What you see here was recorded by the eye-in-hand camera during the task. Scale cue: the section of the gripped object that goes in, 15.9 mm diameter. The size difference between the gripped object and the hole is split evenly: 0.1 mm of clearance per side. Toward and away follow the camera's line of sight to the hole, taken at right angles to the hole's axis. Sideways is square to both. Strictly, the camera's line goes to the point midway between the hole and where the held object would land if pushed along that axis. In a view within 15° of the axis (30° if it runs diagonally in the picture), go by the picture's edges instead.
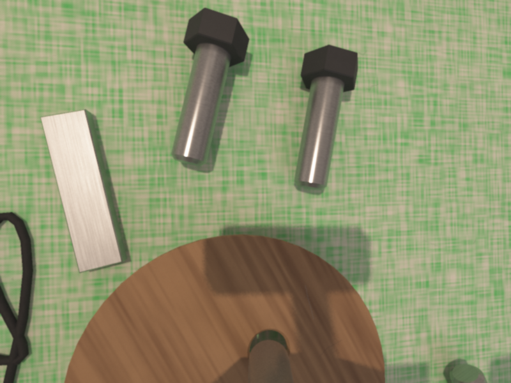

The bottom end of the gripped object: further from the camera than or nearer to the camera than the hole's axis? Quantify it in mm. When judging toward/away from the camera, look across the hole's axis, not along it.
further, 0.5 mm
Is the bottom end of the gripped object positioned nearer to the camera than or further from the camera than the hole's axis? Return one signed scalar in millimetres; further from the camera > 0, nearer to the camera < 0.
0.5
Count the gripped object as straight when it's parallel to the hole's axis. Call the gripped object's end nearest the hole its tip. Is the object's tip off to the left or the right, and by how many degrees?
The right, 9°
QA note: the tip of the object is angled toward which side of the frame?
Right
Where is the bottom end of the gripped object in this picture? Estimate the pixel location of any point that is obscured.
[268, 357]
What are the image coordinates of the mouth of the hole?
[269, 350]
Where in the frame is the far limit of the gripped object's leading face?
[273, 371]
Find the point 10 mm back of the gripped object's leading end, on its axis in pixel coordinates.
[269, 372]
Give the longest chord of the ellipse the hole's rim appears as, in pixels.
40 px
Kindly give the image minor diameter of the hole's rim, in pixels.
36 px
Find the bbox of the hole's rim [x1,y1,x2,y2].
[250, 331, 287, 370]
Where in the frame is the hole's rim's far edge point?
[275, 368]
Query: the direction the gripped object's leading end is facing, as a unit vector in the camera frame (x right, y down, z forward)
[0.00, 0.00, 1.00]
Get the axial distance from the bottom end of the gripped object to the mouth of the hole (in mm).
3.2 mm
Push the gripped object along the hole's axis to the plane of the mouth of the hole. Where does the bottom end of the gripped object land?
[267, 352]
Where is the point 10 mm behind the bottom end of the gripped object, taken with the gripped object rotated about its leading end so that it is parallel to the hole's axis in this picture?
[274, 372]
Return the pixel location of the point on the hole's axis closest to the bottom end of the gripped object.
[270, 354]
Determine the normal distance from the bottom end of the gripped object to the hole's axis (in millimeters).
1.2 mm
